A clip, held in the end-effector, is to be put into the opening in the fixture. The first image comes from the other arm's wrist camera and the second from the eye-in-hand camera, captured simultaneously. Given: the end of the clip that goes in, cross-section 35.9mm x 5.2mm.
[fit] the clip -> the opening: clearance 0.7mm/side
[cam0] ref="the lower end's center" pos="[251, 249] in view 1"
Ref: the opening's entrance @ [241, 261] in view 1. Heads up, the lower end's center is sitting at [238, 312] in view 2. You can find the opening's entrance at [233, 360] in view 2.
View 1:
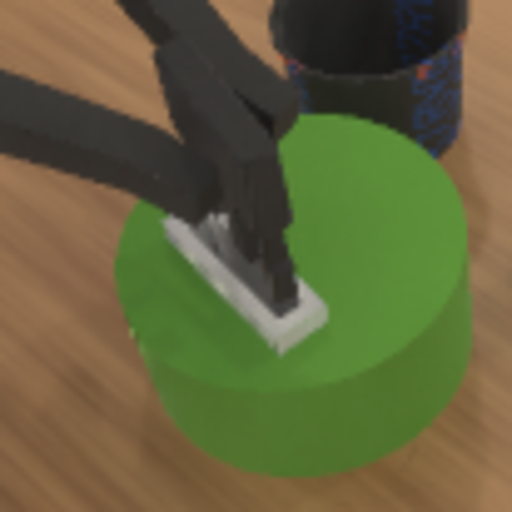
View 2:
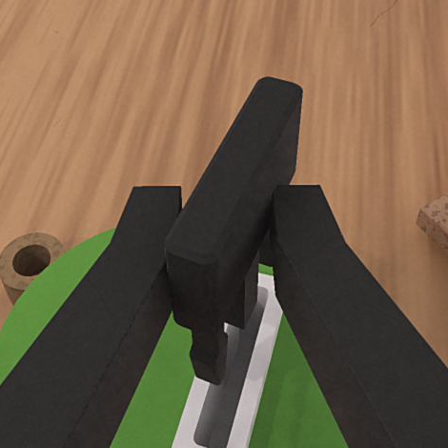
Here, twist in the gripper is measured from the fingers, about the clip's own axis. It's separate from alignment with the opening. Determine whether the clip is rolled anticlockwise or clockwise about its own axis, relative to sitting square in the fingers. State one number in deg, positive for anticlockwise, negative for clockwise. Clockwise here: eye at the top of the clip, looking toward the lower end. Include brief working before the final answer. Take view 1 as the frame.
Across its lower end, its midline runs from [241, 255] to [262, 244]
Square in the fingers, that would run from [244, 258] to [259, 241]
So it's rolled about 23° clockwise
Answer: -23
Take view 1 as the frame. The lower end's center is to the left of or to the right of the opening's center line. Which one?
Right
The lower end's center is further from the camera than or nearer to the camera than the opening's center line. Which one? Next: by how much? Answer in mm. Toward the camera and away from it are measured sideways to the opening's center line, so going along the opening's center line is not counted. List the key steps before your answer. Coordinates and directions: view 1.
View 1: lower end at [251, 249], opening at [241, 261]
View 2: lower end at [238, 312], opening at [233, 360]
Let g be the gap along the axis, d the offset away from view 1's camera, and s the offset to the right in view 1
s ≈ 2.9 mm
In view 1 it looks 1.7 mm out along the axis: 0.64 g + 0.77 d - 0.01 s = 1.7
In view 2 it looks 9.3 mm out along the axis: 0.45 g - 0.7 d + 0.56 s = 9.3
Solving: g = 9.0 mm, d = -5.2 mm
Answer: Nearer, 5.2 mm
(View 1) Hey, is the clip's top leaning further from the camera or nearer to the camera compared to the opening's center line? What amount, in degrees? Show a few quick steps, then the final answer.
Lower end at [251, 249]
30 mm back along its center line: [226, 154]
If it were straight, that would be at [226, 154]
The difference has a component of 0.0 px further from the camera
At about 3.67 px/mm, that's 0.0 / 3.67 = 0.0 mm
Its top leans asin(0.0 / 30) = 0° that way
Answer: 0 degrees
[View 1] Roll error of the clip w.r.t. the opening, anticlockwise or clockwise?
Clockwise
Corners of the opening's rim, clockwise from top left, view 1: [182, 222], [206, 206], [303, 302], [279, 320]
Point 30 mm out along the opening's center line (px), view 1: [215, 170]
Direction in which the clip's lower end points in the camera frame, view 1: [0.04, 0.45, 0.89]
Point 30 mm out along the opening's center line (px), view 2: [233, 279]
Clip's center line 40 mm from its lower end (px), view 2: [239, 182]
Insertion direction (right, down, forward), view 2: [0.06, 0.67, 0.74]
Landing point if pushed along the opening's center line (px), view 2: [238, 334]
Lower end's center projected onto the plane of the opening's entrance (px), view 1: [258, 275]
